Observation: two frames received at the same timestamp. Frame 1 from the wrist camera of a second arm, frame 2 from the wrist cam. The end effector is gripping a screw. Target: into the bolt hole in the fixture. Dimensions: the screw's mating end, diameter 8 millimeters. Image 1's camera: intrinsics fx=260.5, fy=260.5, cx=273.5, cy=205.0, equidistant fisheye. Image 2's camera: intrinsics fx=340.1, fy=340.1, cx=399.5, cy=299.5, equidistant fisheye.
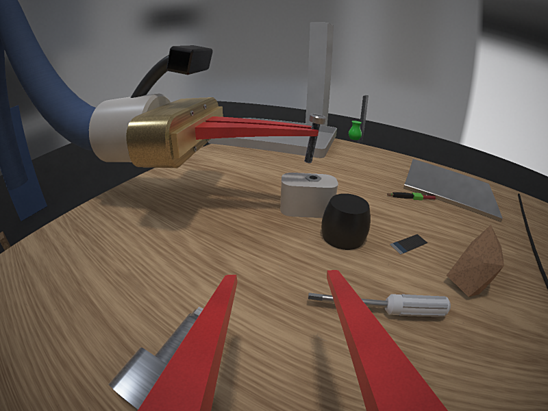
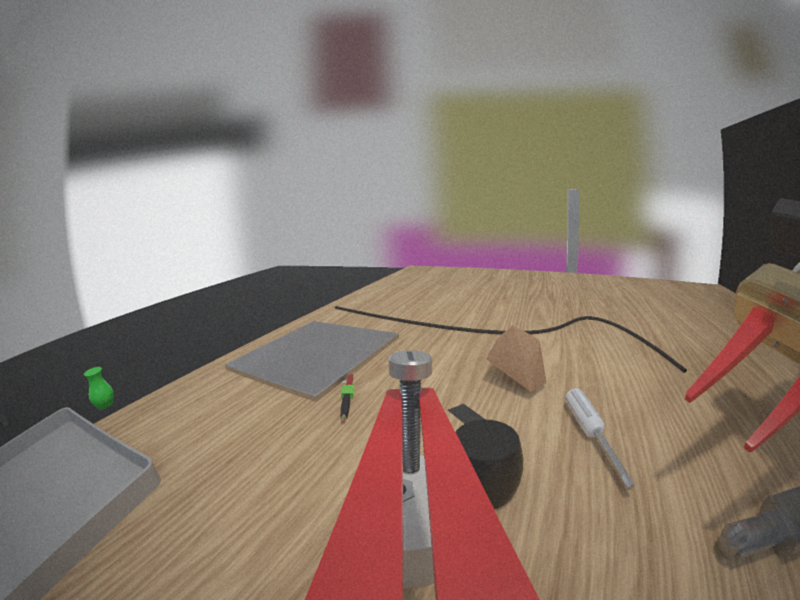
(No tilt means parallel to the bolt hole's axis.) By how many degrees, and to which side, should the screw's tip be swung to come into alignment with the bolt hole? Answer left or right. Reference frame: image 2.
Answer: 2.6 degrees, right

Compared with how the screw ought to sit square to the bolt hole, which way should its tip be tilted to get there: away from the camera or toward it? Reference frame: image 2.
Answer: Away from the camera

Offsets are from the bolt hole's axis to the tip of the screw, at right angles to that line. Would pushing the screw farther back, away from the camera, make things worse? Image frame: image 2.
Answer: No

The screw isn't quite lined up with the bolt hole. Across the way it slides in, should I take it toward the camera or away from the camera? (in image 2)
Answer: away

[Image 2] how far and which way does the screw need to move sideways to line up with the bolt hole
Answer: 6 mm left

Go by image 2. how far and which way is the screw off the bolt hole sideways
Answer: 6 mm right

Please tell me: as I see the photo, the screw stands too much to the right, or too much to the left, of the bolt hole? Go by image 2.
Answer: Too much to the right
